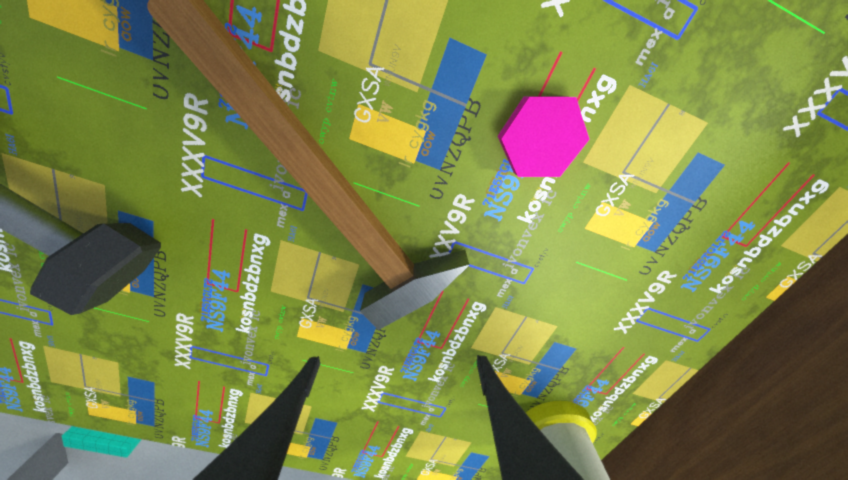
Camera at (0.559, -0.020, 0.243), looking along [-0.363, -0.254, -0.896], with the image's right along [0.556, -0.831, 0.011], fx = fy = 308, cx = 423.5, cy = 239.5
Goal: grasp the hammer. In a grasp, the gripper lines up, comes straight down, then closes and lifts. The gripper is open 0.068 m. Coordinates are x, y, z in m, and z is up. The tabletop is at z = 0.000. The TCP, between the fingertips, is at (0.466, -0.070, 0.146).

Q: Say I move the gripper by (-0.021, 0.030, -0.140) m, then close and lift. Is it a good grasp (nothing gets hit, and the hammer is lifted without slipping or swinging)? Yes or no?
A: No
